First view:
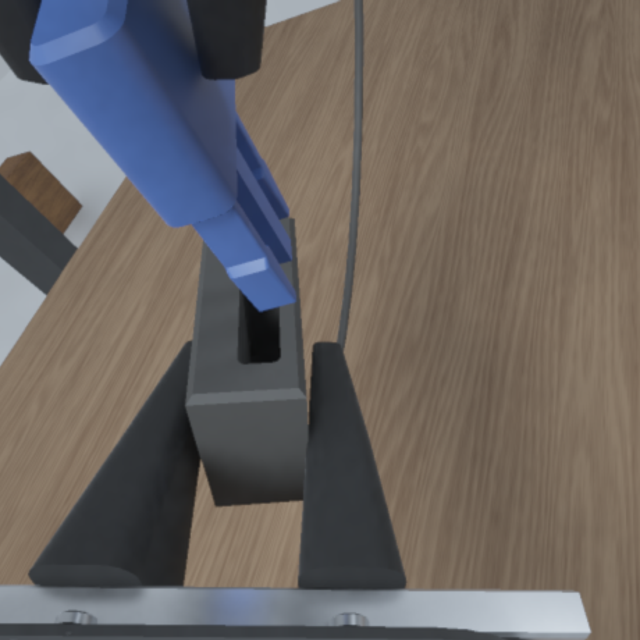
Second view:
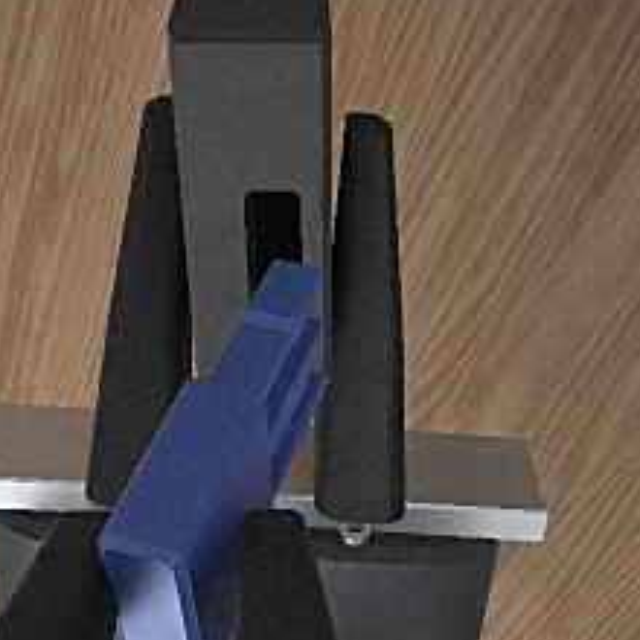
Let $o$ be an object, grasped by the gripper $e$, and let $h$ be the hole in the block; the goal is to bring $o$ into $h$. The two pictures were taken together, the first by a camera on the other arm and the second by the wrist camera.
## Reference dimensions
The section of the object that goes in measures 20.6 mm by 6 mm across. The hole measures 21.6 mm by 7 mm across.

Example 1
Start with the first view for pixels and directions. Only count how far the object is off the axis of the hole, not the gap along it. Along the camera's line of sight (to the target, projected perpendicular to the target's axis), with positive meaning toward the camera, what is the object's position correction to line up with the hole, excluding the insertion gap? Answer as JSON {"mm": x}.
{"mm": -0.6}

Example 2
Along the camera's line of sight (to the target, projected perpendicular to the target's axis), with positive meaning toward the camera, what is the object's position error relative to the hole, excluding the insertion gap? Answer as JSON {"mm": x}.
{"mm": 0.6}
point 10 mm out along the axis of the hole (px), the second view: (273, 310)
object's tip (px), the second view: (301, 325)
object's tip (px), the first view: (274, 257)

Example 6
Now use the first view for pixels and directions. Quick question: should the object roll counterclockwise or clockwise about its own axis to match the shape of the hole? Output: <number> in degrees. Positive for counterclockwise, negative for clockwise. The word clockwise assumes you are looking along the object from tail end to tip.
1
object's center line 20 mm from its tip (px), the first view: (214, 163)
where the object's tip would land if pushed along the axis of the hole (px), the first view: (279, 316)
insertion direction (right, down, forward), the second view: [-0.03, -0.65, 0.76]
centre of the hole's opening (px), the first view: (259, 315)

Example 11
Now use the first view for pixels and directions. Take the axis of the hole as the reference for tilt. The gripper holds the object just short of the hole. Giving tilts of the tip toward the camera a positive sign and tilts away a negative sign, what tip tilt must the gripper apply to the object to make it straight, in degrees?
+11°
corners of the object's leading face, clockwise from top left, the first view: (254, 217), (288, 207), (296, 301), (258, 311)
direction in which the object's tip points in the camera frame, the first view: [0.29, 0.46, 0.84]

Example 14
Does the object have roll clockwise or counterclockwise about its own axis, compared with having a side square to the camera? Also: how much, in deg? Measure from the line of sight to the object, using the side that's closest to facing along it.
23° clockwise
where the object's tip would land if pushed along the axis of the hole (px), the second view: (301, 274)
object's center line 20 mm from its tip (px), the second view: (242, 444)

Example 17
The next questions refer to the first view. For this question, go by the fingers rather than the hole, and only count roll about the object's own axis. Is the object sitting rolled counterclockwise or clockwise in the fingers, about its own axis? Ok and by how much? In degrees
1° counterclockwise

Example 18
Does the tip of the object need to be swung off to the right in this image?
No.

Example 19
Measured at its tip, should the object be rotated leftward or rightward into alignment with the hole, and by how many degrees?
Leftward, 19°
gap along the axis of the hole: 12.9 mm
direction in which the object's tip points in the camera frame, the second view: [0.30, -0.75, 0.59]
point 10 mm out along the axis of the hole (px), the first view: (254, 270)
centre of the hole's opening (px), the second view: (275, 271)

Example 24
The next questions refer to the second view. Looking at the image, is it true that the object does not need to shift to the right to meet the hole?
Yes

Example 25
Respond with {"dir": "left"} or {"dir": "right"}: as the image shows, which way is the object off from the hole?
{"dir": "right"}
